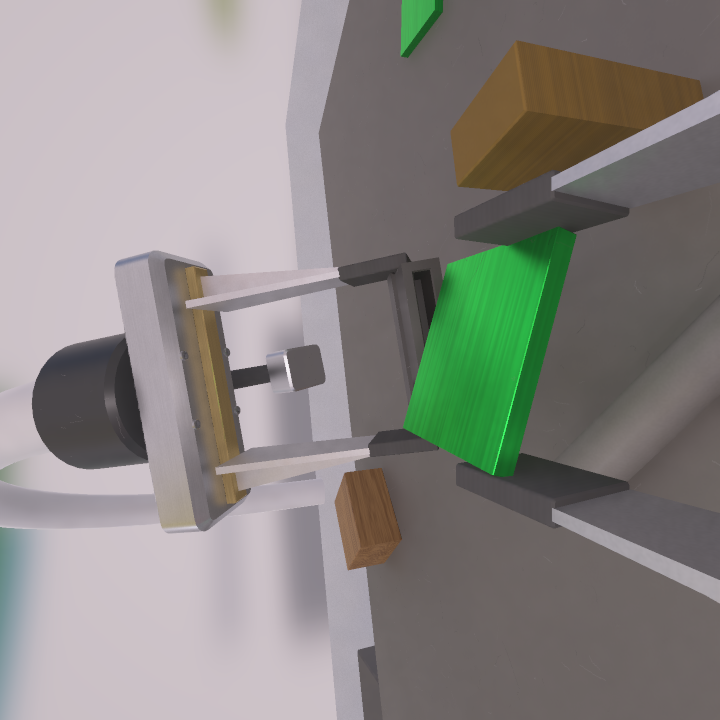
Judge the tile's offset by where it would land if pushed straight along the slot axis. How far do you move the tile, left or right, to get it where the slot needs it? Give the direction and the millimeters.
3.2 mm right
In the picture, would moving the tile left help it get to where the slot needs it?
No
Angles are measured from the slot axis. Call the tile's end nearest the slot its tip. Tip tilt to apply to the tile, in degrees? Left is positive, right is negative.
-16°
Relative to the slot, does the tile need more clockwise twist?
No.
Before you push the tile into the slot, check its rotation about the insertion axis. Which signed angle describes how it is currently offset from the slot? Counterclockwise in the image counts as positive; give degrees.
-26°
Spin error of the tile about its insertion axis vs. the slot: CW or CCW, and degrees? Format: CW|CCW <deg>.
CW 26
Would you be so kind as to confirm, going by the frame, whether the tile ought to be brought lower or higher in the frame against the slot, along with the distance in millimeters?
Lower, 1.1 mm
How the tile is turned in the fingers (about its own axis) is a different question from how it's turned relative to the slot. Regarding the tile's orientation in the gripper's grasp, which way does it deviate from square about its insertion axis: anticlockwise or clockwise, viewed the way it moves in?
Clockwise
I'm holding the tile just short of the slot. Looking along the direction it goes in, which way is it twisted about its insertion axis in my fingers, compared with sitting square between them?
Clockwise
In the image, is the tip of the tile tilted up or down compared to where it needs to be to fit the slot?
up
